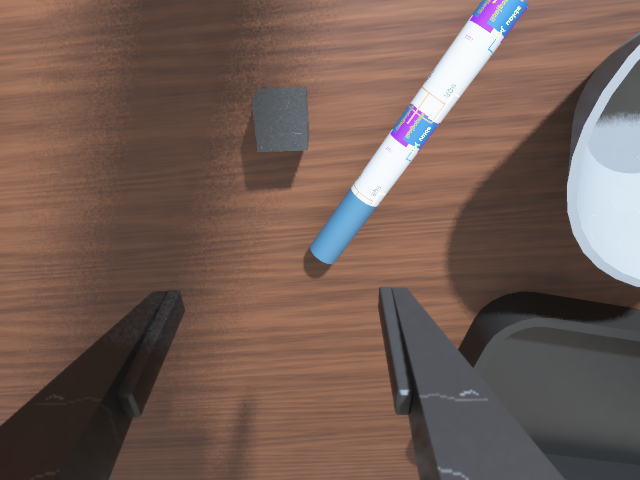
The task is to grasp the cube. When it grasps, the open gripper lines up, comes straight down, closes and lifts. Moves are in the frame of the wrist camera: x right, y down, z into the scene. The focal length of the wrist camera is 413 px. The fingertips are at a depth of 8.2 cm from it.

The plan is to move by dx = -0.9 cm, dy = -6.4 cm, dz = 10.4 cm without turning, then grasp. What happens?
It's held firmly, and lifts cleanly.
